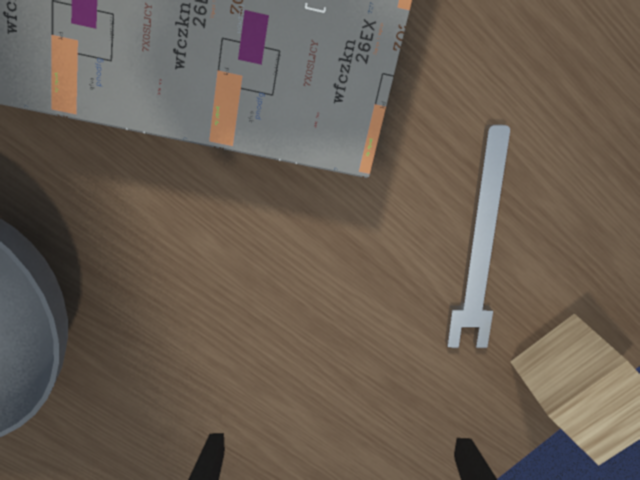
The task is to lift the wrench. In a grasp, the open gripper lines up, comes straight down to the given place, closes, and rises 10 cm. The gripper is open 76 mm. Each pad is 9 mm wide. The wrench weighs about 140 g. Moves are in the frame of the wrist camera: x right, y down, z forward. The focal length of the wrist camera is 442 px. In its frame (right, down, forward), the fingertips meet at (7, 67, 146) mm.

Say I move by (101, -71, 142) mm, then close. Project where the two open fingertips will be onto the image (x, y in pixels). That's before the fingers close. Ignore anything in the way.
(428, 232) and (543, 235)

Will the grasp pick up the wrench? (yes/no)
no

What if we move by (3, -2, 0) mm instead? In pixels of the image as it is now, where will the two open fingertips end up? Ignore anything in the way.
(233, 434) and (463, 438)

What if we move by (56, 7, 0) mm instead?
(394, 463) and (623, 467)
